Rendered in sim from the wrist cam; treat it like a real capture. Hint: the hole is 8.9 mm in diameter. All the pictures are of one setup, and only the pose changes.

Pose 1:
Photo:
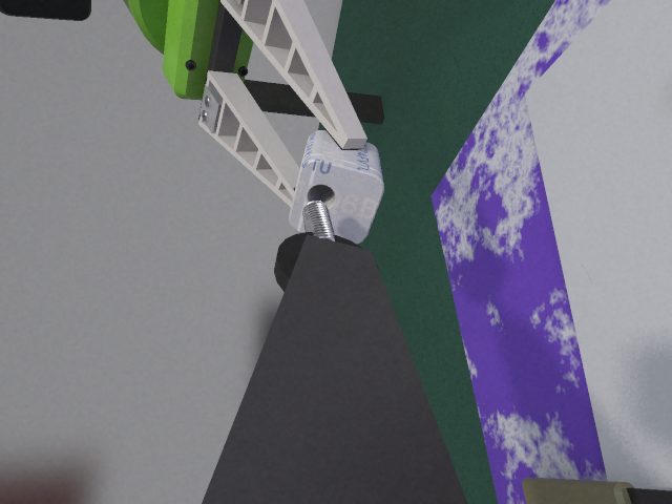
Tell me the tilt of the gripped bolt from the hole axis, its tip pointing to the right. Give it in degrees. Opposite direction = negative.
-10

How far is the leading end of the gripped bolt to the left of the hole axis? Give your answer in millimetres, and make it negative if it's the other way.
1

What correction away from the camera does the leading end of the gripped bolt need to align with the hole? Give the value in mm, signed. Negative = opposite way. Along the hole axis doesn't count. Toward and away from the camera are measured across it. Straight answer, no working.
0

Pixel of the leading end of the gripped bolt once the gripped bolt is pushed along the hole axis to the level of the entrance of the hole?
(317, 196)

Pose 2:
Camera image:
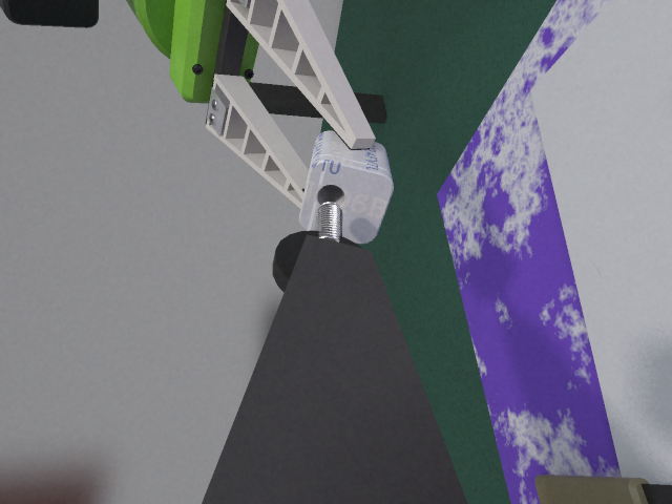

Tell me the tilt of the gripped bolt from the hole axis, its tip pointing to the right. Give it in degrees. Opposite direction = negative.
0

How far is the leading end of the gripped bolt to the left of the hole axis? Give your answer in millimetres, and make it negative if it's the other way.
0

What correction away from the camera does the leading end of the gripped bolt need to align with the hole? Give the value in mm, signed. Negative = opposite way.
0

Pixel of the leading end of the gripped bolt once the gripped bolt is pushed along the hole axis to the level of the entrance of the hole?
(331, 197)

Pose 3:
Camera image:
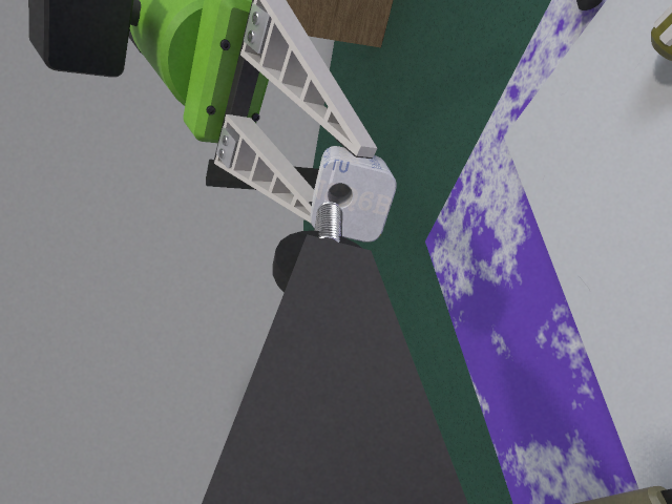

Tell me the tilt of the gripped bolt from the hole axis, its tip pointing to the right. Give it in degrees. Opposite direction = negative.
3

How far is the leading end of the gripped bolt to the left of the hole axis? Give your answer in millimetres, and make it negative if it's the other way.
4

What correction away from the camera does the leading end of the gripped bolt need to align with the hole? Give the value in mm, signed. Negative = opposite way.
1

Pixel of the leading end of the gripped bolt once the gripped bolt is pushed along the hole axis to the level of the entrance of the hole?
(329, 192)

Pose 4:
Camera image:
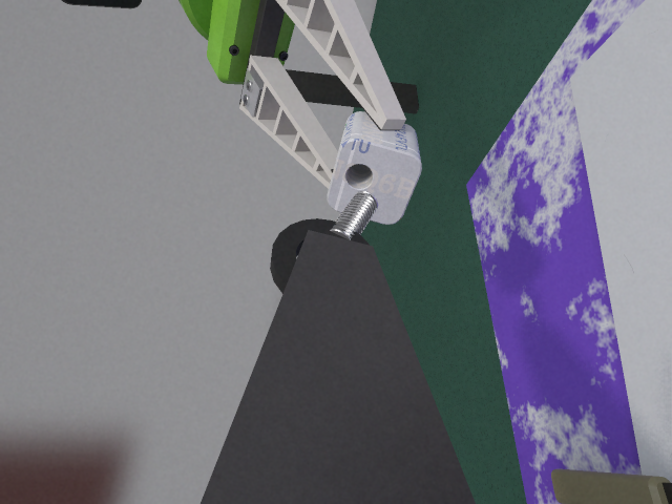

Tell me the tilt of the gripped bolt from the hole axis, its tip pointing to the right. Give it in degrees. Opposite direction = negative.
19

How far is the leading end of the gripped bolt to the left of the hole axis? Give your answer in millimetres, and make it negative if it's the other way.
-3

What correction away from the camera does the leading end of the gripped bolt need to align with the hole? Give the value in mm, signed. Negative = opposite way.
1

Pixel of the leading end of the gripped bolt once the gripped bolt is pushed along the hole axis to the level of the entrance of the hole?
(368, 175)

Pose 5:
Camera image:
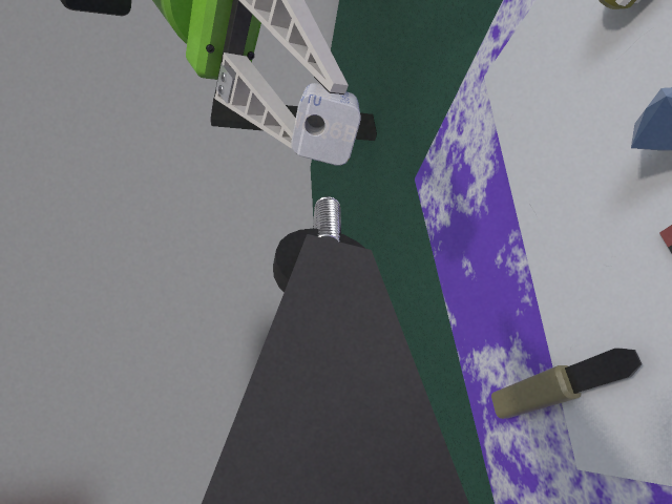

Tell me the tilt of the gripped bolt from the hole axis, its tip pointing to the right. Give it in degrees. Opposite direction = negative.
-2

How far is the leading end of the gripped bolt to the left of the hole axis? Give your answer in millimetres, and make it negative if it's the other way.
-8

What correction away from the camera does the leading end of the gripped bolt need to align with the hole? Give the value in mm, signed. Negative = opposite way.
-5

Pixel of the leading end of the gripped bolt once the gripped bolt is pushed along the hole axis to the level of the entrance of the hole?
(332, 140)

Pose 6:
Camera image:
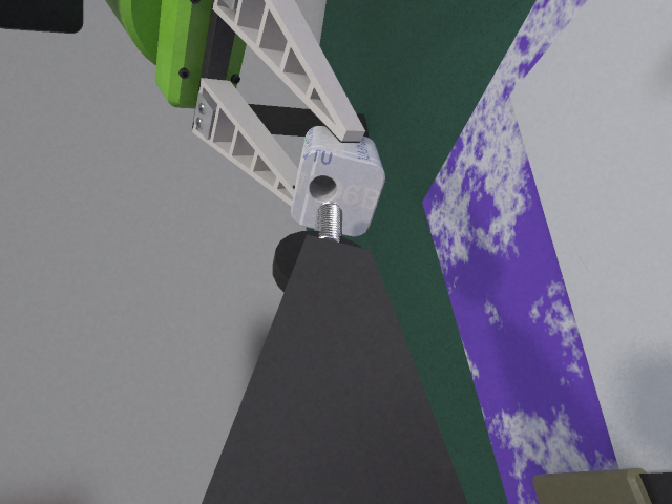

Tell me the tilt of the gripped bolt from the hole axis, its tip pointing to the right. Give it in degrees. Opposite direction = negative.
3

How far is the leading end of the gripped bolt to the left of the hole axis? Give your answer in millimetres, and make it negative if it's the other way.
-2

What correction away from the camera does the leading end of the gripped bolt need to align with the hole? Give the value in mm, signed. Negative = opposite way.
-3

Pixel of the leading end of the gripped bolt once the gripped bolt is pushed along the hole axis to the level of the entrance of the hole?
(329, 197)

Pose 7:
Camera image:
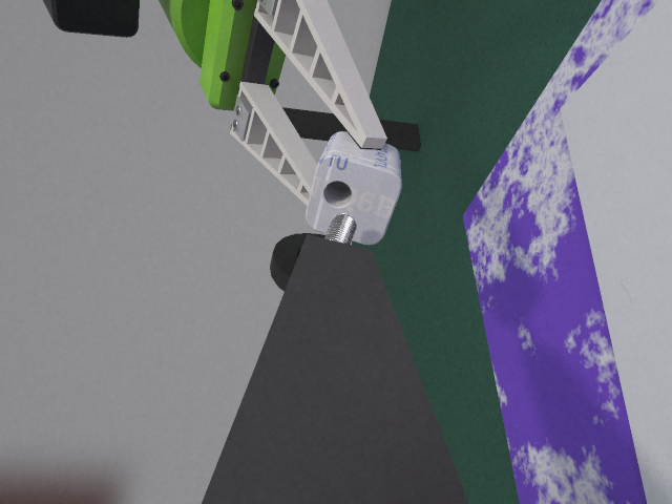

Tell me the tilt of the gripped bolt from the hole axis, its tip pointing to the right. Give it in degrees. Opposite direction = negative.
6

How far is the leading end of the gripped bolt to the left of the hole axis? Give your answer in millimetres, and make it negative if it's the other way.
-4

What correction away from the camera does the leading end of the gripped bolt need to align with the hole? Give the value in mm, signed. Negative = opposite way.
-5

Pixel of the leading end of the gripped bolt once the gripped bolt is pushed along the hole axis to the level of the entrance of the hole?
(347, 212)

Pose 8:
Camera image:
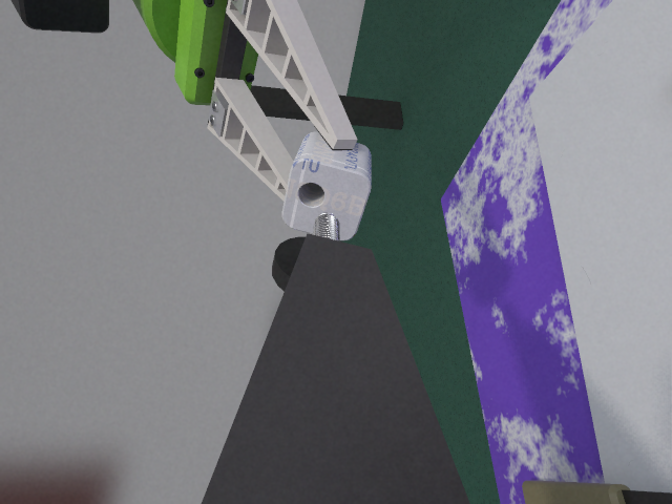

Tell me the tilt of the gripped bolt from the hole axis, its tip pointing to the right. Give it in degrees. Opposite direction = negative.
-3

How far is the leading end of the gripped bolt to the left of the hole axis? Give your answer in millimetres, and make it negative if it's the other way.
-7

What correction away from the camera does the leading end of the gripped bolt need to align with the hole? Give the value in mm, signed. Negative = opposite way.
0

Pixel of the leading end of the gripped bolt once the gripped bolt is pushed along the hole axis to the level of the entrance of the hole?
(331, 201)
